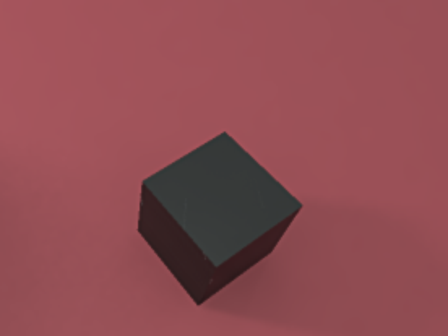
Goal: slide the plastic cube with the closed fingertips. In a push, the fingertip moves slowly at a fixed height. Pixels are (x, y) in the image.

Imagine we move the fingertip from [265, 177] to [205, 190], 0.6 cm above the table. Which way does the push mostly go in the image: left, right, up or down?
left

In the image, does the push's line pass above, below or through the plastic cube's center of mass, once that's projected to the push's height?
Above it

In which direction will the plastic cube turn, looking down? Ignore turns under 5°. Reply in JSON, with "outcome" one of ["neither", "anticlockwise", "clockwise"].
{"outcome": "anticlockwise"}
